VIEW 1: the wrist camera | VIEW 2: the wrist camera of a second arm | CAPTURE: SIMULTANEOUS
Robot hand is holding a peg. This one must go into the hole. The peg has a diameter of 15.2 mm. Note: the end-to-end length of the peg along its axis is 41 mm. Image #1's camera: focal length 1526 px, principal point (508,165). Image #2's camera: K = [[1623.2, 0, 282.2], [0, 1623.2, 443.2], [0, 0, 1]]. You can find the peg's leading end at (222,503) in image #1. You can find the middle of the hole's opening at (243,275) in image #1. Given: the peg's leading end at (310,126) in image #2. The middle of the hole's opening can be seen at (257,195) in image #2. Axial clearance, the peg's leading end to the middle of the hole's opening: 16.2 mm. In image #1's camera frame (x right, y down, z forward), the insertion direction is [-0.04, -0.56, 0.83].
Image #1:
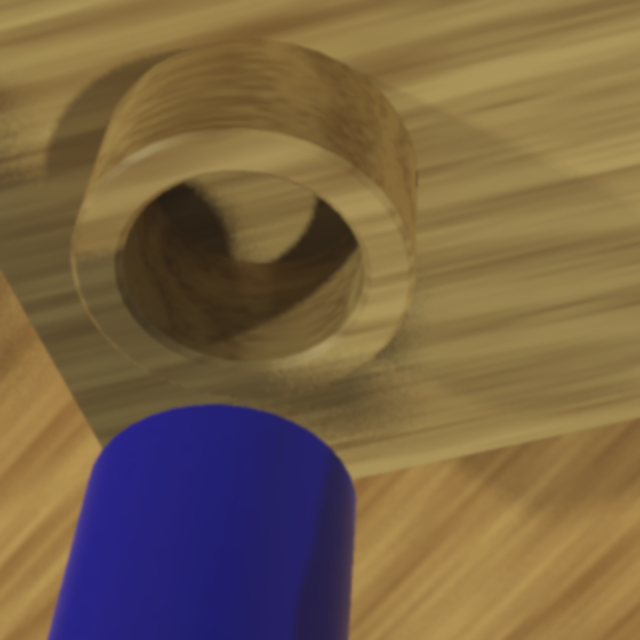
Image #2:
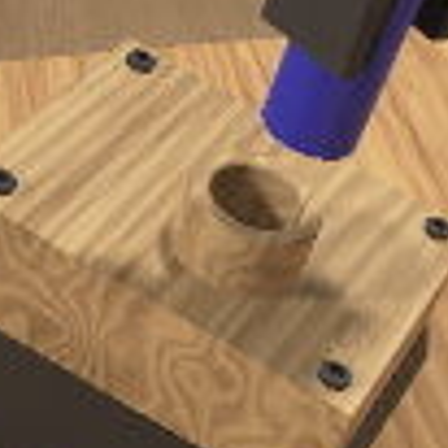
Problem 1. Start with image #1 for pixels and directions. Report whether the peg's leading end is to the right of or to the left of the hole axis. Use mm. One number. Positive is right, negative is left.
0.9
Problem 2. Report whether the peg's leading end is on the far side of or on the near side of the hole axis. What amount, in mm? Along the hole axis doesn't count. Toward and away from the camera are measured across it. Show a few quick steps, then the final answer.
Image #1: tip at (222,503), hole at (243,275)
Image #2: tip at (310,126), hole at (257,195)
Let g be the gap along the axis, d the offset away from image #1's camera, and s the offset to the right in image #1
s ≈ 0.9 mm
In image #1 it looks 12.9 mm out along the axis: 0.62 g + 0.78 d - 0.01 s = 12.9
In image #2 it looks 12.2 mm out along the axis: 0.81 g - 0.37 d + 0.45 s = 12.2
Solving: g = 16.2 mm, d = 3.7 mm
Answer: Far side, 3.7 mm
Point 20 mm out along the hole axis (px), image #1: (204,506)
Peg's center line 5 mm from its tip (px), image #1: (212,571)
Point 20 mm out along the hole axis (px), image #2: (299,92)
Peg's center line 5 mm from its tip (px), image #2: (321,99)
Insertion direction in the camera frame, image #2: [-0.31, 0.65, 0.69]
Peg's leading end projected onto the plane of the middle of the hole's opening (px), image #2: (275,209)
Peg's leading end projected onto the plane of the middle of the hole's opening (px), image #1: (251,320)
